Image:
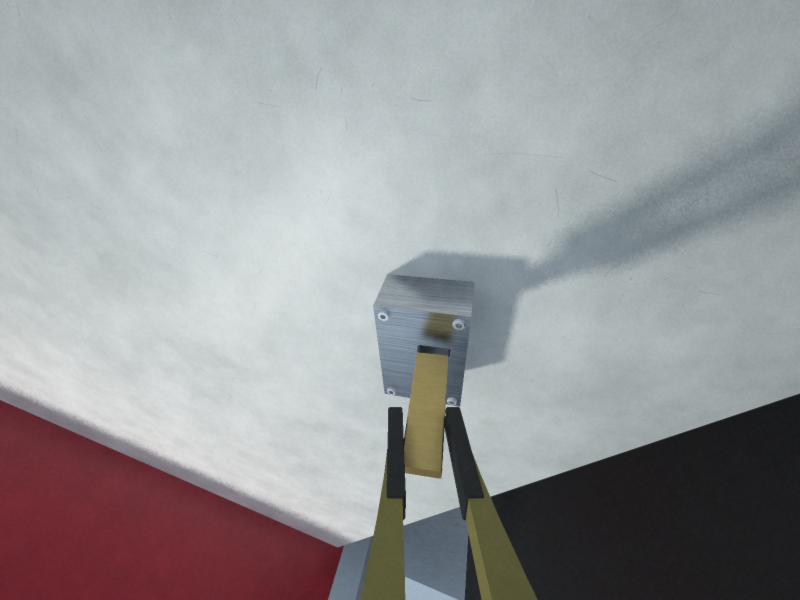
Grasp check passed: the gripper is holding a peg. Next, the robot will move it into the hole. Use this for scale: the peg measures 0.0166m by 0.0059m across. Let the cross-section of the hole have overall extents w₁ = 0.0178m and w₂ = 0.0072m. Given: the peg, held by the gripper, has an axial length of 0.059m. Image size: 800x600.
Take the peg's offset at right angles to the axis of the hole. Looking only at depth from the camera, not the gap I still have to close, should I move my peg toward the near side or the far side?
Toward the far side.
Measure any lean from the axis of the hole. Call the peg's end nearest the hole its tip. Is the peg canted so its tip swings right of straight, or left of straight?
Left
